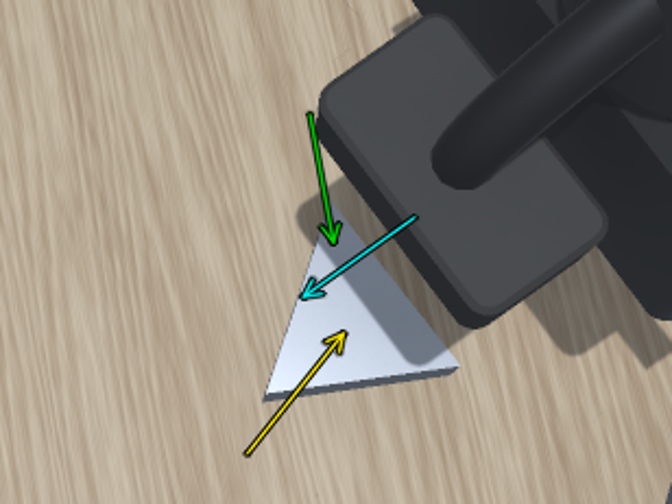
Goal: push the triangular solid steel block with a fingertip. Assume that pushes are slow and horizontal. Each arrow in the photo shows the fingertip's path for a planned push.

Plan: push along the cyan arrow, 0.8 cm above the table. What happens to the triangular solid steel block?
It slides, and turns counterclockwise by about 30° (seen from above).
